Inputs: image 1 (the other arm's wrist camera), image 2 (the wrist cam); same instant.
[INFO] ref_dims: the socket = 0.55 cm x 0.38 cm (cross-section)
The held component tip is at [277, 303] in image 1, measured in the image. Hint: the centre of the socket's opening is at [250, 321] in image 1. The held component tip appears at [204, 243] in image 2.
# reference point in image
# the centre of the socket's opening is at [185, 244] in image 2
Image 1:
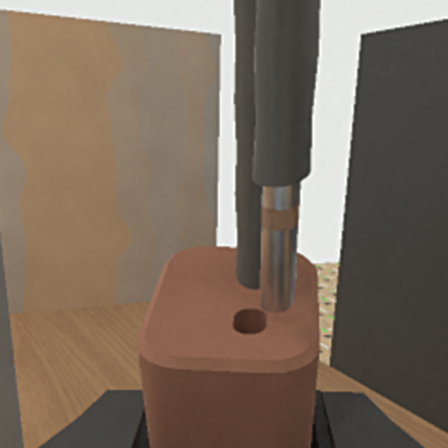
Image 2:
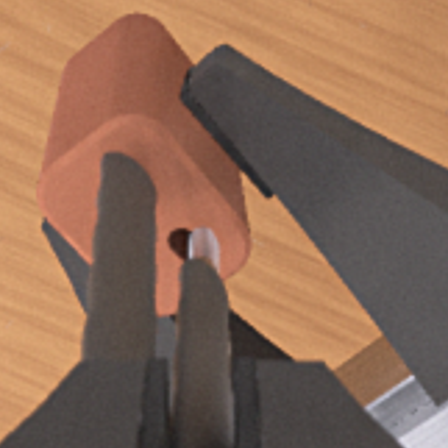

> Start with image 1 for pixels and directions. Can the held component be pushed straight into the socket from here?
No. Tilt the held component's rear end 4 degrees toward the camera, pivoting on its leading end. Roll it 14 degrees counterclockwise, as seen from its rear end. Shift the held component 3.0 mm left. Then push it straight in.
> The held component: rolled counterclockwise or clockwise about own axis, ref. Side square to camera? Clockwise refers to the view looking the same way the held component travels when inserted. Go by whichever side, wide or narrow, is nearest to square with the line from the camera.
Clockwise
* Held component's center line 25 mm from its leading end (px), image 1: [287, 43]
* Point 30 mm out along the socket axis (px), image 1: [252, 14]
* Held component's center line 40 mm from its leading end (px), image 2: [202, 412]
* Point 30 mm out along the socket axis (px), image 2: [191, 372]
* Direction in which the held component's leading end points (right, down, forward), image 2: [0.00, -0.54, 0.84]
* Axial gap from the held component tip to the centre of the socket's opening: 2.7 mm
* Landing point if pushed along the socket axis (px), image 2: [204, 234]
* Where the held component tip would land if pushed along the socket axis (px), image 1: [276, 323]
